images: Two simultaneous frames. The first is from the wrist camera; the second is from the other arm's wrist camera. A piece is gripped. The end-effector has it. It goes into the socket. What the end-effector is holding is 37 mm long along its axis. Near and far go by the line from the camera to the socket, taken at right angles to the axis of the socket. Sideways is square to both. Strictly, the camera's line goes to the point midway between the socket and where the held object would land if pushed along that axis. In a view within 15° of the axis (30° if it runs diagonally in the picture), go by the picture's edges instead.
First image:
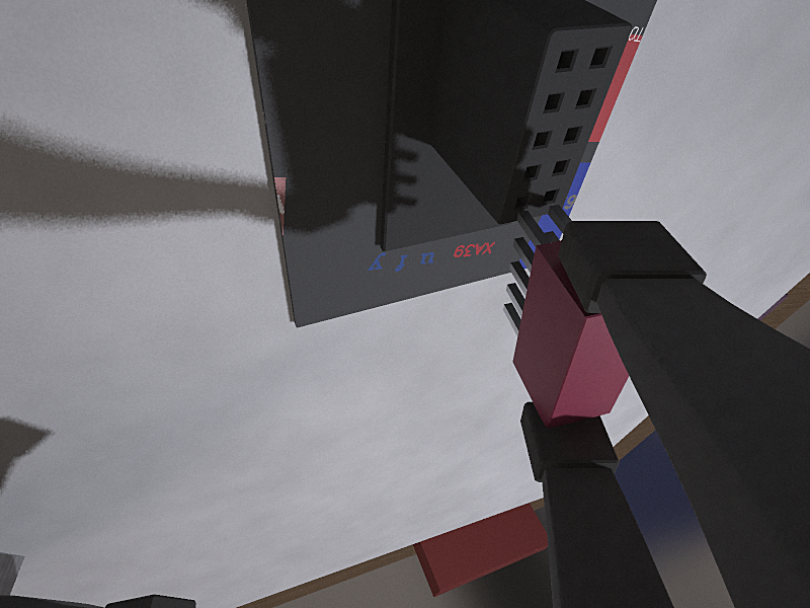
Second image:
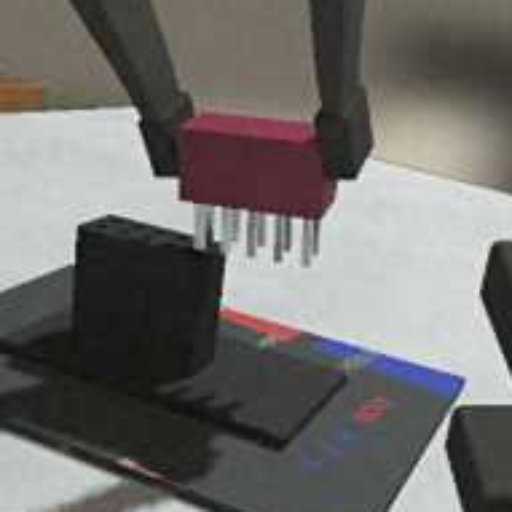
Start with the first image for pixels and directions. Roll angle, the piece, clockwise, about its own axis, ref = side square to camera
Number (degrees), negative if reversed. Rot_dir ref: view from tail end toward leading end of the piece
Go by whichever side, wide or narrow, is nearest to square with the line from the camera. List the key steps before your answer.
Across its leading end, its midline runs from [509, 265] to [546, 258]
Square to the camera, that would run from [511, 272] to [545, 251]
So it's rolled about 31° clockwise
Answer: 31

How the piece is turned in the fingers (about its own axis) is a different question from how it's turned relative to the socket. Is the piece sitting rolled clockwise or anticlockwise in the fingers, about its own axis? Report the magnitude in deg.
5° anticlockwise

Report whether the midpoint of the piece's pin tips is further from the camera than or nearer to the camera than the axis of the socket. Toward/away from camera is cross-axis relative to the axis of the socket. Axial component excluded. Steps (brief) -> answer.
The first image: leading end at [528, 262], socket at [557, 137]
The second image: leading end at [256, 250], socket at [152, 234]
Let g be the gap along the axis, d the offset away from the first image's camera, and s the offset to the right in the first image
s ≈ -24.2 mm
In the first image it looks 15.4 mm out along the axis: 0.76 g + 0.64 d + 0.09 s = 15.4
In the second image it looks 30.4 mm across the axis (right is positive): 0.95 d - 0.31 s = 30.4
Solving: g = 2.8 mm, d = 24.1 mm
Answer: further

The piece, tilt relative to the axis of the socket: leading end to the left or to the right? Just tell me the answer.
right

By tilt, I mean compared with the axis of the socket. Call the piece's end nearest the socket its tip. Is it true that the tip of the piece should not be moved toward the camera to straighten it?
No

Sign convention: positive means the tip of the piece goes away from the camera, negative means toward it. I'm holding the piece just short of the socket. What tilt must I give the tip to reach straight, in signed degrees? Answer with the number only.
-8

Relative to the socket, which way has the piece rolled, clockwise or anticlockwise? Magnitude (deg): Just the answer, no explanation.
7° anticlockwise

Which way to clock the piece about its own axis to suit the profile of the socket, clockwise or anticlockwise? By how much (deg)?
7° clockwise

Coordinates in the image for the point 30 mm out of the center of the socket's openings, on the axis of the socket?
[656, 220]

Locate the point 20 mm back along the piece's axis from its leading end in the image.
[563, 316]

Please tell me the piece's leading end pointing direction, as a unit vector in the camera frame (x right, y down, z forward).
[-0.24, -0.70, 0.67]

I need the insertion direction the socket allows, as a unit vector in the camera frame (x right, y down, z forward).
[-0.39, -0.70, 0.60]

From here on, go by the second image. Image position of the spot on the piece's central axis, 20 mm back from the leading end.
[258, 185]

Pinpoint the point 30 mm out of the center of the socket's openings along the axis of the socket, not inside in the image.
[160, 137]

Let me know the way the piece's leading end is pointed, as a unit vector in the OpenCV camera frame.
[0.00, 0.89, 0.46]

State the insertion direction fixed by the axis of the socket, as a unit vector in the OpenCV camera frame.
[-0.11, 0.93, 0.35]

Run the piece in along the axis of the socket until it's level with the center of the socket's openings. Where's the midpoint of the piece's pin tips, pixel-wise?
[255, 260]

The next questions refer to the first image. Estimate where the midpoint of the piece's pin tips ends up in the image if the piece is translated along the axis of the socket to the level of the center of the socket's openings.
[522, 255]

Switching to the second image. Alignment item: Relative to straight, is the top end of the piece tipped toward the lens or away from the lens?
The top end is tipped 7° toward the lens.

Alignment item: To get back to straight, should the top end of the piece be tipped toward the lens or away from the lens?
The top end should be tipped 7° away from the lens.
